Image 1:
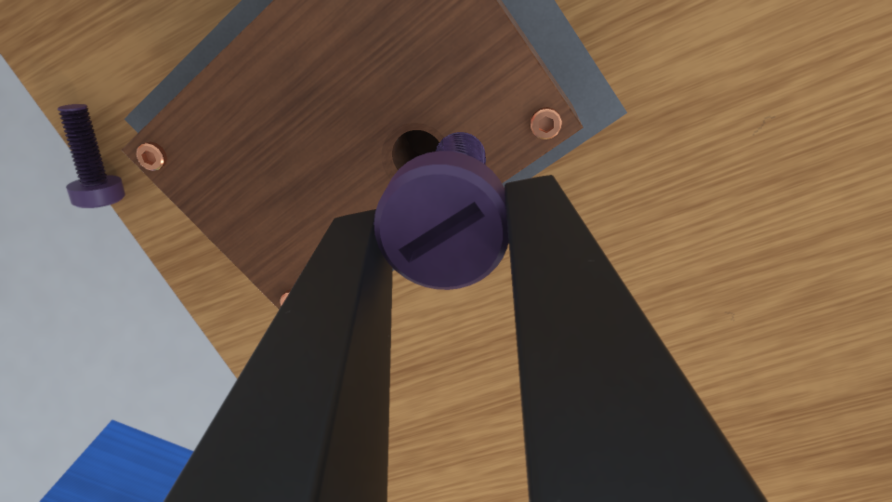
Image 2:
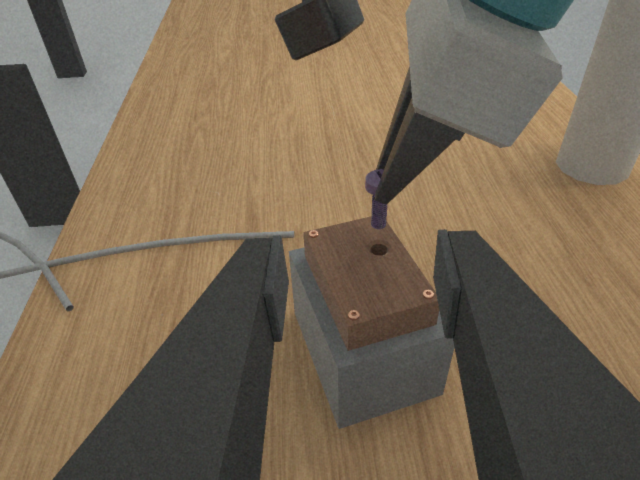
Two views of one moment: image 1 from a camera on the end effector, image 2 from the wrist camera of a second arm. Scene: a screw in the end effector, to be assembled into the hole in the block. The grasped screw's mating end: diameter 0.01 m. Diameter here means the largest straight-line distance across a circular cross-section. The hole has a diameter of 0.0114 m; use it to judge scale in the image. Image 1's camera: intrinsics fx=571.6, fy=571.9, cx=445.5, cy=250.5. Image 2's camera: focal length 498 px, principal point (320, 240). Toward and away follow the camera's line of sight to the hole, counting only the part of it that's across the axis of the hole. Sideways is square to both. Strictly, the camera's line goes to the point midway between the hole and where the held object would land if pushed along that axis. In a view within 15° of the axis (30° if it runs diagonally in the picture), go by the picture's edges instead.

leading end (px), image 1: (461, 155)
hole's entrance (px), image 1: (416, 158)
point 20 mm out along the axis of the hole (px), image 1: (400, 190)
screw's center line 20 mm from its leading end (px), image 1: (451, 191)
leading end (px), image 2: (378, 224)
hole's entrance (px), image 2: (379, 247)
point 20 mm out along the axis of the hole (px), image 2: (380, 223)
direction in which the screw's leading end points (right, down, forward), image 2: [0.03, 0.75, 0.66]
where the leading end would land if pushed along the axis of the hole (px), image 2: (377, 236)
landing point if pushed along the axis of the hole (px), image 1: (464, 142)
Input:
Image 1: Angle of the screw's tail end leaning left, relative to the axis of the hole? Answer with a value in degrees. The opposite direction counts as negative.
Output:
0
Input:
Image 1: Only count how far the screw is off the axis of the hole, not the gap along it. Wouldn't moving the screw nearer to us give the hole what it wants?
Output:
No
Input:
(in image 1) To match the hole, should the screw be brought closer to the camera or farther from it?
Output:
Farther
